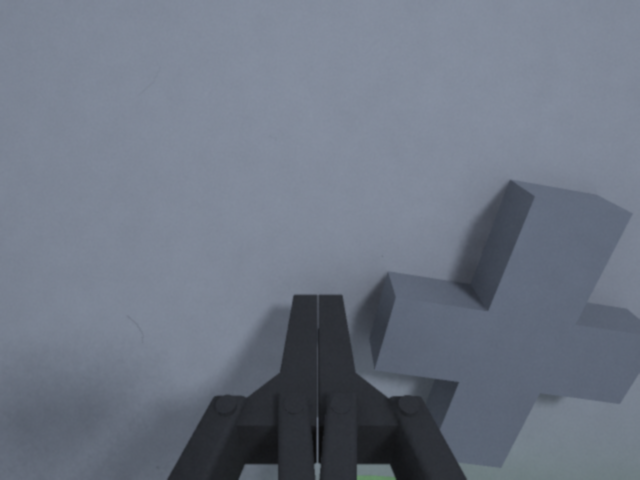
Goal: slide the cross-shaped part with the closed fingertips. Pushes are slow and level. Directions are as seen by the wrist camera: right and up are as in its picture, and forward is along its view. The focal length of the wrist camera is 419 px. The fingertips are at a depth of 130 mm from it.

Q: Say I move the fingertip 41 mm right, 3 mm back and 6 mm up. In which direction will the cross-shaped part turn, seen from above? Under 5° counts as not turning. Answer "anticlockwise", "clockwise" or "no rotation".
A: clockwise

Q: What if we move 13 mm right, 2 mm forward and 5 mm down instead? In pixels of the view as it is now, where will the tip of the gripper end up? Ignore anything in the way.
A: (360, 328)

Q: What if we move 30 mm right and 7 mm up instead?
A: (415, 292)
